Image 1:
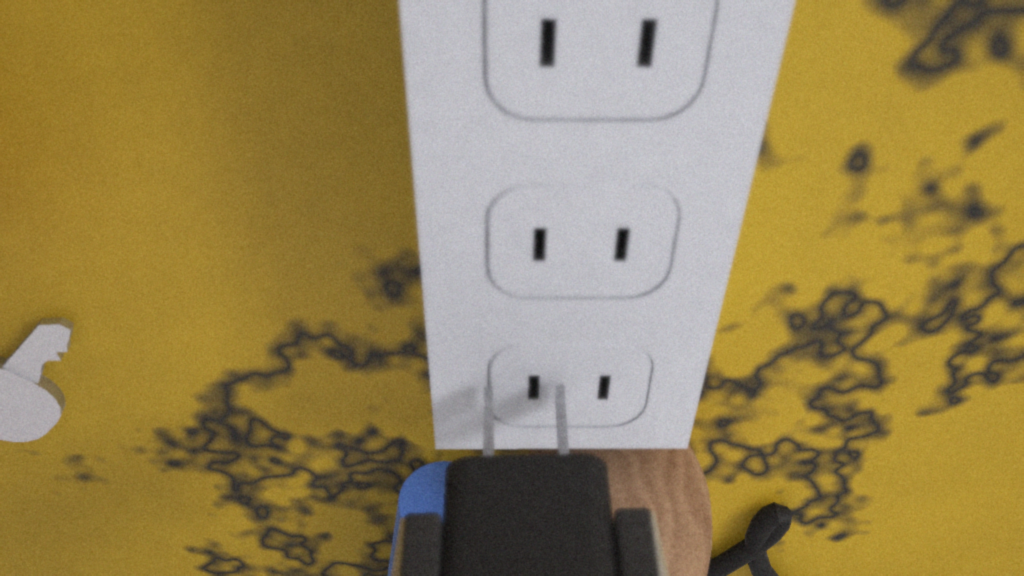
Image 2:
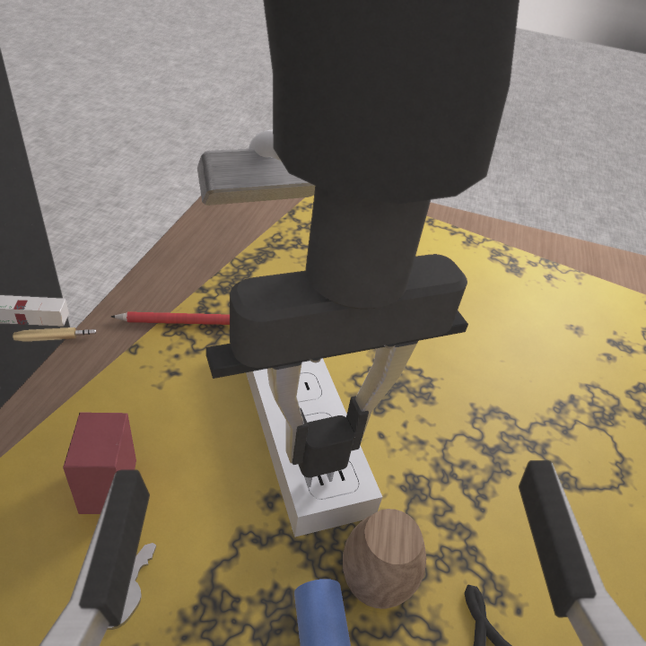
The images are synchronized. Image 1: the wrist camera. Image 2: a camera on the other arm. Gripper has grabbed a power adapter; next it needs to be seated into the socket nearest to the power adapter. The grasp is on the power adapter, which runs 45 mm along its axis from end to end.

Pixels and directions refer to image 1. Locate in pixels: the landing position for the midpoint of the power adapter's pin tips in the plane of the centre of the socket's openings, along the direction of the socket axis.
[524, 389]
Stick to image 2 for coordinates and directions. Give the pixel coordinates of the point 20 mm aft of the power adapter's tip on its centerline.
[322, 459]
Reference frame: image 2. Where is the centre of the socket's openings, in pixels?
[331, 477]
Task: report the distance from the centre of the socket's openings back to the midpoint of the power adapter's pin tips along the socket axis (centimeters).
0.1
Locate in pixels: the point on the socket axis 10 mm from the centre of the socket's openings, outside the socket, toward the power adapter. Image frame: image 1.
[572, 432]
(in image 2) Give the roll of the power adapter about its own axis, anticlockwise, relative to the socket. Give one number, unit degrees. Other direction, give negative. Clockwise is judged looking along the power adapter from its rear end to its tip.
2.1
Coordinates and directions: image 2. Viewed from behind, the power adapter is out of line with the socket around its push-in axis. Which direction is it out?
Counterclockwise
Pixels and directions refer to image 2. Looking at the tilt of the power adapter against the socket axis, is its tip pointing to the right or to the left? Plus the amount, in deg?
0.0°
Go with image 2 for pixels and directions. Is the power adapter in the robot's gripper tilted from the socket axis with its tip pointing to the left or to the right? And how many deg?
0.0°
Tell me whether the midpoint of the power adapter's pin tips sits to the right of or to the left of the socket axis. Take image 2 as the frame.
Left
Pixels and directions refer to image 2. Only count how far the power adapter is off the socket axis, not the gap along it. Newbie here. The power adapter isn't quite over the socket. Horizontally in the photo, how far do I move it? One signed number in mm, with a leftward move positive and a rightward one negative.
-7 mm
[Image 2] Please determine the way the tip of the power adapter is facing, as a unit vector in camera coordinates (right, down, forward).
[-0.11, 0.73, 0.67]
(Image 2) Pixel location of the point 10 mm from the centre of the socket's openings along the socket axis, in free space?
[333, 467]
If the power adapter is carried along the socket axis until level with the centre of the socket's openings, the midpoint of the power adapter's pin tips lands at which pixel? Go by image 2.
[317, 481]
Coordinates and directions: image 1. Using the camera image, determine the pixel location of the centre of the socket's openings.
[568, 387]
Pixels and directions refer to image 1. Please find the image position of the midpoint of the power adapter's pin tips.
[524, 395]
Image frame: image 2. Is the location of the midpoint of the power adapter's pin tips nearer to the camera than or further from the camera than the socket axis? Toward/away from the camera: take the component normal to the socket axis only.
Nearer
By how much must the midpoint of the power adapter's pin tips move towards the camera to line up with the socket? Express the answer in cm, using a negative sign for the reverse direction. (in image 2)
-0.4
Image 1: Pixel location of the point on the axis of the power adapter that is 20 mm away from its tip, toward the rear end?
[526, 490]
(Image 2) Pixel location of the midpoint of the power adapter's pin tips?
[318, 480]
